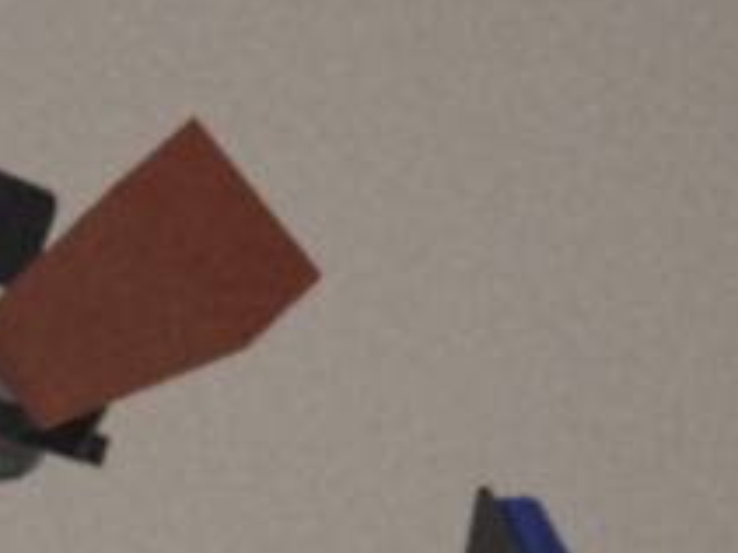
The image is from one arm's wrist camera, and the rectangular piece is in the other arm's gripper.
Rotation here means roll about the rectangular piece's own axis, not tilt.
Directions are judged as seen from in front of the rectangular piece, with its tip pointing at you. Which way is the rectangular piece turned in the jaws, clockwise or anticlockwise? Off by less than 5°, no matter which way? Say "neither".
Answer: Clockwise
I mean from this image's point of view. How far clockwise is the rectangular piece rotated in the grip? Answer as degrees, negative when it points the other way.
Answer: 30
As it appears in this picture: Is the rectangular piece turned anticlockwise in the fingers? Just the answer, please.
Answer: No
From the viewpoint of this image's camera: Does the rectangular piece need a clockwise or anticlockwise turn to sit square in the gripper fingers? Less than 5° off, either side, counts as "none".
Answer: Anticlockwise
